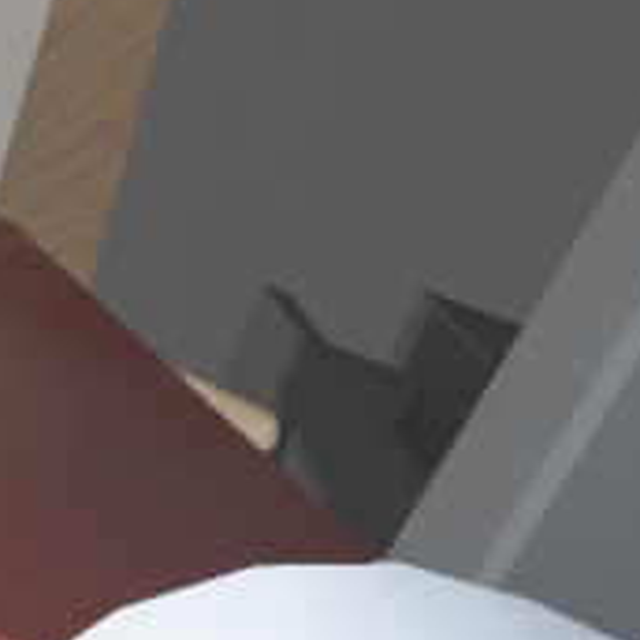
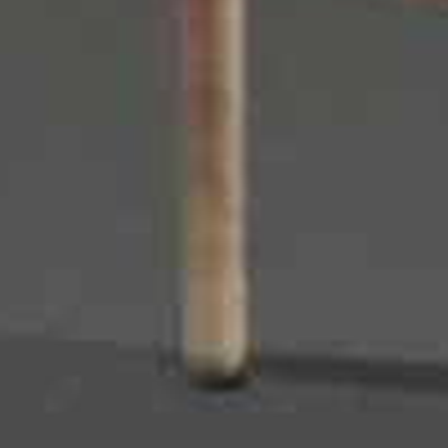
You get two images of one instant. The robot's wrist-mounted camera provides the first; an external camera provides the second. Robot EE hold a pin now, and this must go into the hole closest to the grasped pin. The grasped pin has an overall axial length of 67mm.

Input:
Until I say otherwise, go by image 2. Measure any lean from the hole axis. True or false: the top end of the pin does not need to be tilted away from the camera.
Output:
True

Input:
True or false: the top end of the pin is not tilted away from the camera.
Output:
False

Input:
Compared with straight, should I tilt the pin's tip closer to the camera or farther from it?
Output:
Farther from the camera.

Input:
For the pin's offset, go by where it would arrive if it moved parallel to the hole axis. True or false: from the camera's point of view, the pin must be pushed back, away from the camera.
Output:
False
